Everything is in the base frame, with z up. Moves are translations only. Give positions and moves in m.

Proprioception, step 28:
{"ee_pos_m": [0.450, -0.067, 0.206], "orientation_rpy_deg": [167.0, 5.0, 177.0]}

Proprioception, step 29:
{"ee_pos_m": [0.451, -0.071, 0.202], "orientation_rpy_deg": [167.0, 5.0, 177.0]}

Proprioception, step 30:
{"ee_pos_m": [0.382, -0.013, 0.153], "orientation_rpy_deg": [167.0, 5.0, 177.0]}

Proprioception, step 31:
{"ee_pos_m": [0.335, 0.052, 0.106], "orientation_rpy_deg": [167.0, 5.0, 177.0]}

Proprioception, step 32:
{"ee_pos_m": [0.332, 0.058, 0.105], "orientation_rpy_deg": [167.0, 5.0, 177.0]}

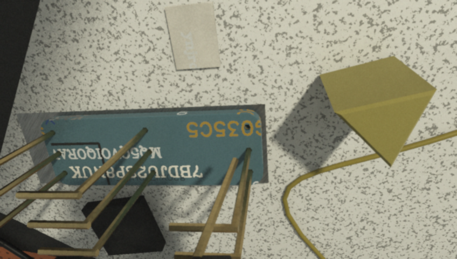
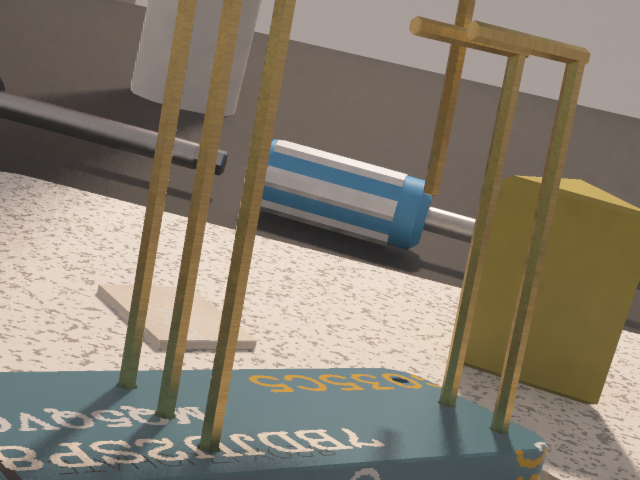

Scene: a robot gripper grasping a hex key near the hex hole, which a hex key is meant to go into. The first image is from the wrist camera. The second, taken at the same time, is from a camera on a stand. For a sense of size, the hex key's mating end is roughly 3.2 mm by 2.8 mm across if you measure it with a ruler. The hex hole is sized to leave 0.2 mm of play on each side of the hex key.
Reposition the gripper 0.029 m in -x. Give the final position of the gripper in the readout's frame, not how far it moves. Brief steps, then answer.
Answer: Now at [0.332, 0.058, 0.105]
Move by [-0.029, 0.000, 0.000]
x: 0.332 - 0.029 = 0.303
y: 0.058 + 0.000 = 0.058
z: 0.105 + 0.000 = 0.105
=> [0.303, 0.058, 0.105]
